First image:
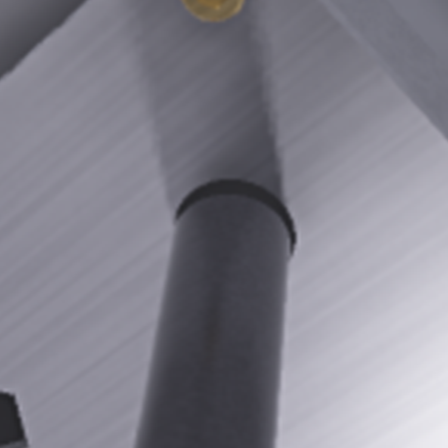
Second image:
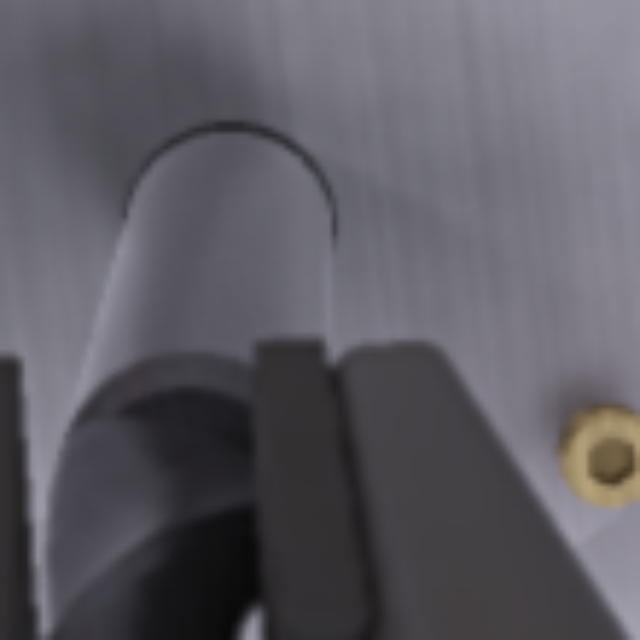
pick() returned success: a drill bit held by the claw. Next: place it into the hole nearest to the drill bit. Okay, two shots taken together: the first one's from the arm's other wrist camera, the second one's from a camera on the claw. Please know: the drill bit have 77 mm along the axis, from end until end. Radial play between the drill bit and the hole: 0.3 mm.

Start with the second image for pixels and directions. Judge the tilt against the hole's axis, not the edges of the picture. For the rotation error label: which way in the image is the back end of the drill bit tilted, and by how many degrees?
Left, 5°
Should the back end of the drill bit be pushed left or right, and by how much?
Right, 5°
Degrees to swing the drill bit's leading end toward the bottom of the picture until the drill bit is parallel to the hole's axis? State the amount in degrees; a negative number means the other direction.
2
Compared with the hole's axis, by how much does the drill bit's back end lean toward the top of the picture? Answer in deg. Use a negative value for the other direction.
-2
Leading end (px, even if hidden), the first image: (231, 237)
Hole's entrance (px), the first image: (234, 233)
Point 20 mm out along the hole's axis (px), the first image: (193, 370)
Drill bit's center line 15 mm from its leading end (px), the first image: (218, 346)
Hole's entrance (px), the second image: (229, 225)
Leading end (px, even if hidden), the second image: (230, 225)
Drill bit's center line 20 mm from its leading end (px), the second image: (210, 359)
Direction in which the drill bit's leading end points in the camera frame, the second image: [0.01, -0.13, 0.99]
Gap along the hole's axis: 1 mm
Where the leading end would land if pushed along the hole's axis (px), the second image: (230, 222)
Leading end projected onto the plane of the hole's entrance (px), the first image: (232, 233)
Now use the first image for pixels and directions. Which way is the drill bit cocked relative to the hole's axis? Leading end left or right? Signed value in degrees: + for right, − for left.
-6
